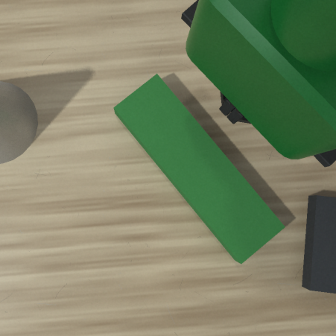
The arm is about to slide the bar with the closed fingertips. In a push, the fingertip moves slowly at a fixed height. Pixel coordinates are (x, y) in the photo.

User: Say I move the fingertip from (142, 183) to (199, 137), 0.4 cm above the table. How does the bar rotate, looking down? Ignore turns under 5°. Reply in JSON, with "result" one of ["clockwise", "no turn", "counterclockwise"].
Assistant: {"result": "clockwise"}

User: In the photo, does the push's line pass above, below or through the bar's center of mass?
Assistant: Above it

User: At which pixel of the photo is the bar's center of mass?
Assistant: (196, 167)
